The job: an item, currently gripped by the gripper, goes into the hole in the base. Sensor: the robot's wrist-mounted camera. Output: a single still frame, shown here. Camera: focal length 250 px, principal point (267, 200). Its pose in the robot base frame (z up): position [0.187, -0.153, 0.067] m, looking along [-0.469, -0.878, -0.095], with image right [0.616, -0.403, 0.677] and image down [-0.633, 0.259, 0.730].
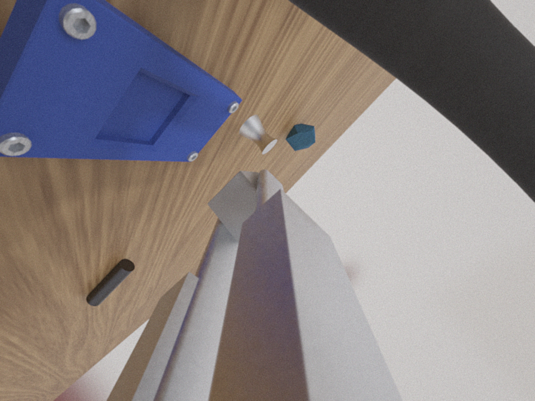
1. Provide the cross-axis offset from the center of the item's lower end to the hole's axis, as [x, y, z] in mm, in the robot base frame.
[16.6, 37.8, 0.0]
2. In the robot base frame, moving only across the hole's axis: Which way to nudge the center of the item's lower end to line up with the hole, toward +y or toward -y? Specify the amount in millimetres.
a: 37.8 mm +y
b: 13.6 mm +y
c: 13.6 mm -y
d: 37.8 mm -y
a
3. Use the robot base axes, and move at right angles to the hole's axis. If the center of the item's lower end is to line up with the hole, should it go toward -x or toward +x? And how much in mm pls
16.6 mm +x
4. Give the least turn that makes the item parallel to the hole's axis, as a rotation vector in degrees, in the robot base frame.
[3, 1, 0]
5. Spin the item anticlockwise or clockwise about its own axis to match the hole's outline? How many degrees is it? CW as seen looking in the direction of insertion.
1° anticlockwise
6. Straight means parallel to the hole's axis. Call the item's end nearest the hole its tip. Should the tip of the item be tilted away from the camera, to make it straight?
No
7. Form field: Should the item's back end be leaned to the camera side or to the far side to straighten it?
The back end should be leaned 2° to the far side.
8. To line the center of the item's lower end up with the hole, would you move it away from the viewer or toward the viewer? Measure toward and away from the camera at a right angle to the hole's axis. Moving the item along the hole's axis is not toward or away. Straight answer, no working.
Toward
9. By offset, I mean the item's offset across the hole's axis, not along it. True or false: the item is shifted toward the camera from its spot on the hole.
False
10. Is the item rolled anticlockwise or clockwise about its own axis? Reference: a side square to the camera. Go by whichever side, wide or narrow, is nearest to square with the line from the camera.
Anticlockwise
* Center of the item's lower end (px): (233, 186)
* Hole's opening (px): (150, 118)
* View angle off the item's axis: 75°
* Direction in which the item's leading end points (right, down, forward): [-0.64, -0.76, 0.13]
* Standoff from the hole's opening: 30.6 mm
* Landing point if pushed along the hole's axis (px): (195, 145)
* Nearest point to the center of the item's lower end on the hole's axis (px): (204, 178)
